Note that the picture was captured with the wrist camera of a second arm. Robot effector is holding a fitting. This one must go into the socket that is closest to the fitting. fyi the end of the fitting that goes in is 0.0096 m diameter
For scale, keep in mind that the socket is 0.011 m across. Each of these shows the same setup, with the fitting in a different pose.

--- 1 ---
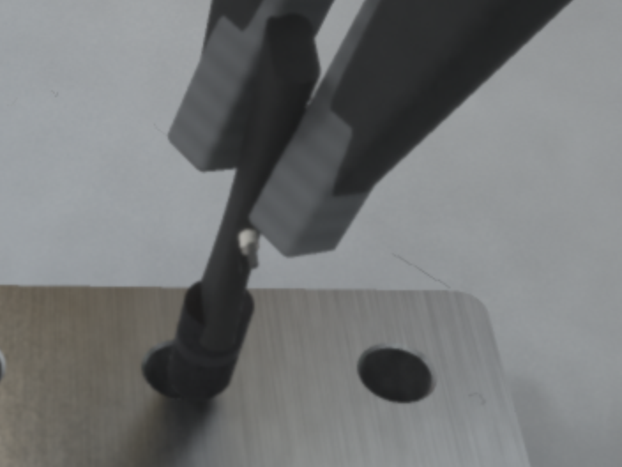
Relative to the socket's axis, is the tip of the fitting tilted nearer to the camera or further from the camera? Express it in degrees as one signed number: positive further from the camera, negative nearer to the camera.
0.0
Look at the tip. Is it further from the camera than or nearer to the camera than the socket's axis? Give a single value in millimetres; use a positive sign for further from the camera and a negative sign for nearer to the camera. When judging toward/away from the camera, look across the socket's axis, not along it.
-3.5
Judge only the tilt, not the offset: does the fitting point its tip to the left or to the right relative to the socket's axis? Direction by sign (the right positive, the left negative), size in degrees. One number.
0.0
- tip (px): (197, 379)
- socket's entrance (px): (180, 369)

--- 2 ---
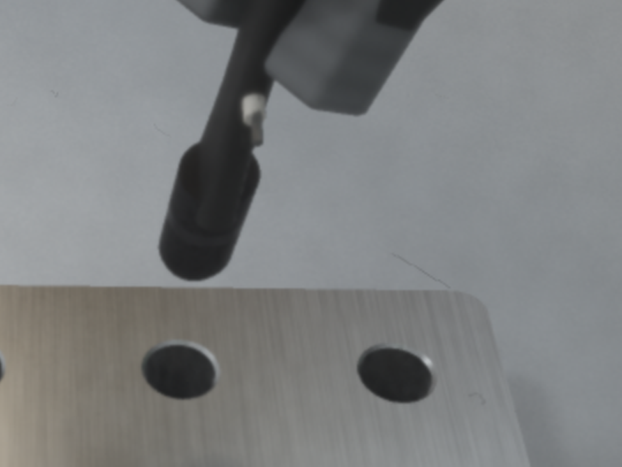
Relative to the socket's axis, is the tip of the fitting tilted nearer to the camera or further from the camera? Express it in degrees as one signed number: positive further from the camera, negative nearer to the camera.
11.1
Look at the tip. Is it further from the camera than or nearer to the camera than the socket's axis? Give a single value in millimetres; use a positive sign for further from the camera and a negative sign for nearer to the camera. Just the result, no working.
-3.4
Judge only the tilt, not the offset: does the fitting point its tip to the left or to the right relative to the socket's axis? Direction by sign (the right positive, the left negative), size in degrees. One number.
-2.6
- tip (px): (193, 255)
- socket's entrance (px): (180, 369)

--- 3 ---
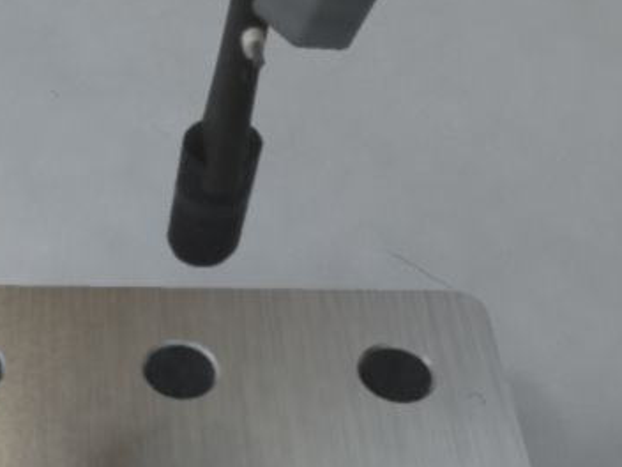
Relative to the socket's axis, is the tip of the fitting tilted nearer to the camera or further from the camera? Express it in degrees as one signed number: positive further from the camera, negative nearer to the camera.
-1.9
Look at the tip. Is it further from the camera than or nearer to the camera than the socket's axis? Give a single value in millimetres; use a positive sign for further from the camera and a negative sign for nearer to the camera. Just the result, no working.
0.3
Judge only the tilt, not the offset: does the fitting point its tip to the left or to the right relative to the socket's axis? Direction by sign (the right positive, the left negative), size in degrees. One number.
2.1
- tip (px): (201, 246)
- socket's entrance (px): (180, 369)

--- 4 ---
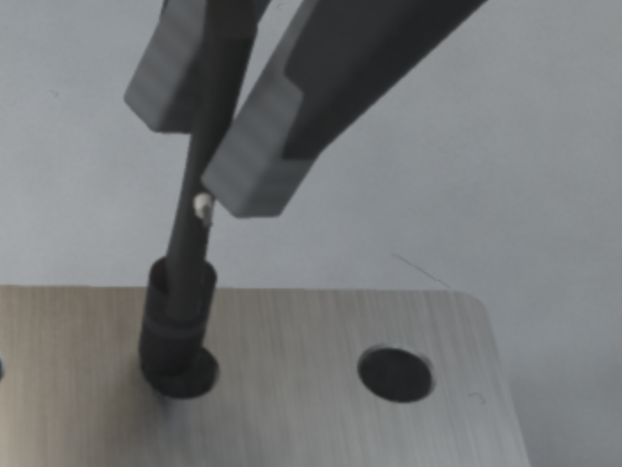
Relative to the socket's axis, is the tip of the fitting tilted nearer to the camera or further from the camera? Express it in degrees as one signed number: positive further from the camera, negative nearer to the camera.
-3.4
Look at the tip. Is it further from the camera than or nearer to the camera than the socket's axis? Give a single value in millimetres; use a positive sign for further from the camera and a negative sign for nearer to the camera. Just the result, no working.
1.4
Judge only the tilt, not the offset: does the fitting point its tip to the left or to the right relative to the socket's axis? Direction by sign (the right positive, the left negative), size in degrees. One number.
2.5
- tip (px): (168, 357)
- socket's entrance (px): (180, 369)

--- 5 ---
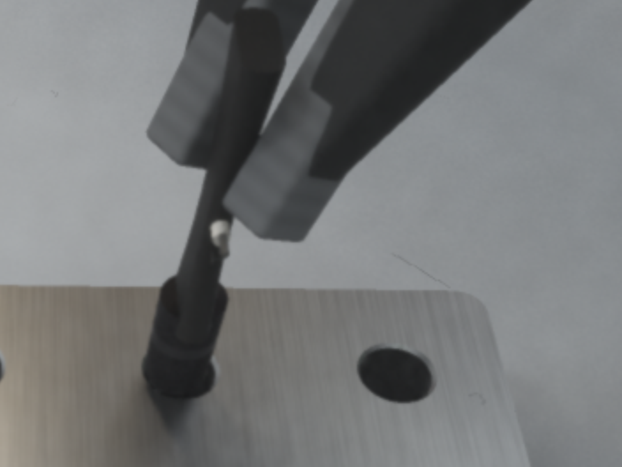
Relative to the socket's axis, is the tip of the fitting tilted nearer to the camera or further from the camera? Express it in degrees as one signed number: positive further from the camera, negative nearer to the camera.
-1.5
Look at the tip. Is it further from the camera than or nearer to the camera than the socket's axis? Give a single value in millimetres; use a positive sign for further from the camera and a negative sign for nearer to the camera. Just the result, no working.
-2.2
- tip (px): (173, 374)
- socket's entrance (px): (180, 369)

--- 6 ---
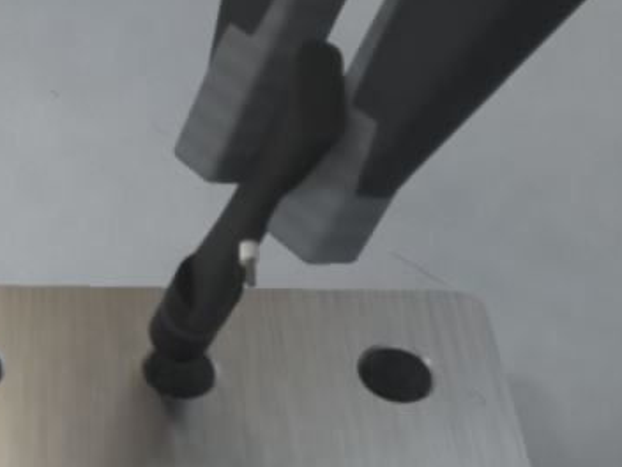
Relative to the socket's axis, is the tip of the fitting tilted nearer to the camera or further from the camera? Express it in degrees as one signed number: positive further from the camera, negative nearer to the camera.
13.3
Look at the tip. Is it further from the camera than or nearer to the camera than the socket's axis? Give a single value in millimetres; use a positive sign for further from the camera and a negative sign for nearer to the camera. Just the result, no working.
1.6
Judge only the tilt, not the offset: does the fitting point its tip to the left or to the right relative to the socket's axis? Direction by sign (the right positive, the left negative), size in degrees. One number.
-9.0
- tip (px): (177, 337)
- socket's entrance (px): (180, 369)
